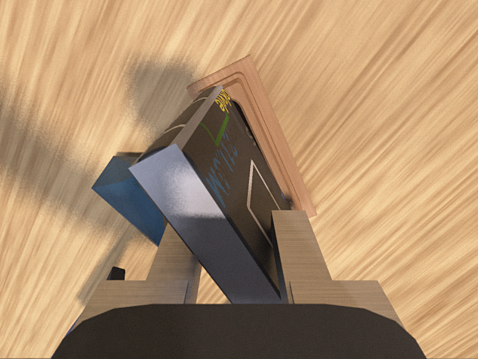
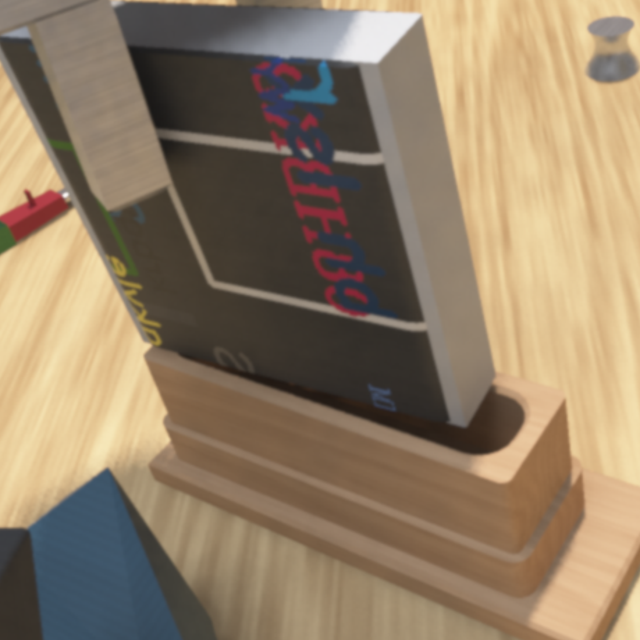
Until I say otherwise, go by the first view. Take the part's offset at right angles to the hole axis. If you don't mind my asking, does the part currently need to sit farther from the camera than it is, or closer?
farther
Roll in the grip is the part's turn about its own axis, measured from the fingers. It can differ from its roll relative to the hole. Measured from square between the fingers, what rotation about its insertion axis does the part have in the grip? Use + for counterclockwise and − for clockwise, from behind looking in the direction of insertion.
29°
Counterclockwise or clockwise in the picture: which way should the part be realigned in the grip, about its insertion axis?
clockwise
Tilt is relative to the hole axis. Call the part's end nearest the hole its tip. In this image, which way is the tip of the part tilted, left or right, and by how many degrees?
Right, 3 degrees
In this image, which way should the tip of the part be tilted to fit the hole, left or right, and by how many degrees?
Left, 3 degrees
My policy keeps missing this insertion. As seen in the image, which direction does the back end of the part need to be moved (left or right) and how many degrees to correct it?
Right, 3 degrees
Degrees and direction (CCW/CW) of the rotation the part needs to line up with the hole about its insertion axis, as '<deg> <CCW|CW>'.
3 CW
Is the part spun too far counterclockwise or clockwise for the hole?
Counterclockwise
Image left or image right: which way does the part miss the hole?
Image left
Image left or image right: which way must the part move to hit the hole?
Image right
